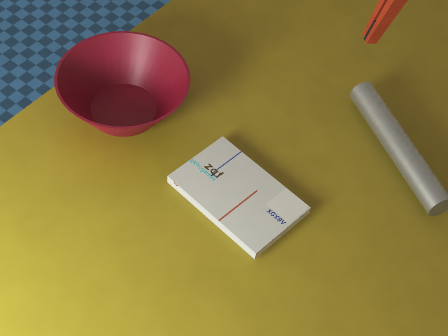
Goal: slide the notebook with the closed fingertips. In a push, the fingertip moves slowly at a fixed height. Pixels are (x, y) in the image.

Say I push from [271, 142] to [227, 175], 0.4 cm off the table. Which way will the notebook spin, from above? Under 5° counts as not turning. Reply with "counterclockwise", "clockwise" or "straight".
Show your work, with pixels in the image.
In the image, it goes mostly left.
The center of mass is at [237, 194].
The push's line passes above the center of mass.
Pushing left, above the center of mass, turns it counterclockwise.
Answer: counterclockwise
